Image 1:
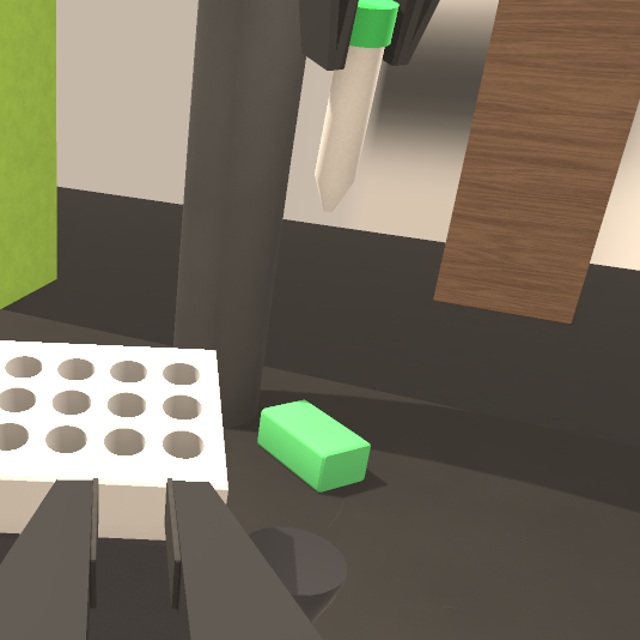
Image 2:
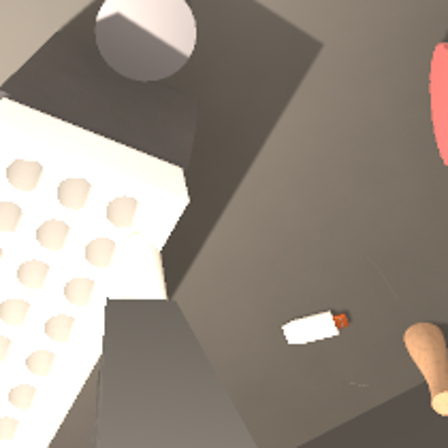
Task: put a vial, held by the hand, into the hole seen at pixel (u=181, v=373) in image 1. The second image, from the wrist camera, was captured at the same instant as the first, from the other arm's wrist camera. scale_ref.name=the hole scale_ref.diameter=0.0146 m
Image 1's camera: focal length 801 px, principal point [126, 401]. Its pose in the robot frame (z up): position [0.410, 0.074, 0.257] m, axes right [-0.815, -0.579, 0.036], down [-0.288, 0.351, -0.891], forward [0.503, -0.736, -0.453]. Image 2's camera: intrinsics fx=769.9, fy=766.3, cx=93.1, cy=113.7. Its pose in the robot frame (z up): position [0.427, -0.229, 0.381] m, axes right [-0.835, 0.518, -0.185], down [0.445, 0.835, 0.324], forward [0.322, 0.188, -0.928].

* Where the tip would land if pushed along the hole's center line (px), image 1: [287, 414]
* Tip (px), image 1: [328, 210]
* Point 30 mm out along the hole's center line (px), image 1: [187, 306]
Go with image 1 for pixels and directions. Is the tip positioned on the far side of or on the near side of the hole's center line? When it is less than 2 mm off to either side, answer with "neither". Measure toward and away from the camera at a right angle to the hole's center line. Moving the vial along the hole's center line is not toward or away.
Near side
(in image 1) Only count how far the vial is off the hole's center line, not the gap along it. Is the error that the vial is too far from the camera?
No
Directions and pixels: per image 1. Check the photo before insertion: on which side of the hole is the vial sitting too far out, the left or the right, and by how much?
The right, 40.9 mm
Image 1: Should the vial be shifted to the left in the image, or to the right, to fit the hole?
It should be shifted to the left.
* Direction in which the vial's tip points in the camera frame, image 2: [0.00, -0.41, 0.91]
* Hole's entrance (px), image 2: [25, 175]
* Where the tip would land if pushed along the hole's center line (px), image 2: [123, 112]
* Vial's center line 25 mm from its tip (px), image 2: [141, 294]
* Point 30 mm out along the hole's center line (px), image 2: [18, 217]
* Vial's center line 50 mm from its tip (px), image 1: [364, 32]
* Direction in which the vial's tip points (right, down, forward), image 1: [-0.03, 0.78, 0.63]
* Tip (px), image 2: [135, 235]
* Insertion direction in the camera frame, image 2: [0.00, -0.41, 0.91]
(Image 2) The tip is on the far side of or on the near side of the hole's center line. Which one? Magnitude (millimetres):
Near side, 27.3 mm
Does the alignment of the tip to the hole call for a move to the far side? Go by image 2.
Yes
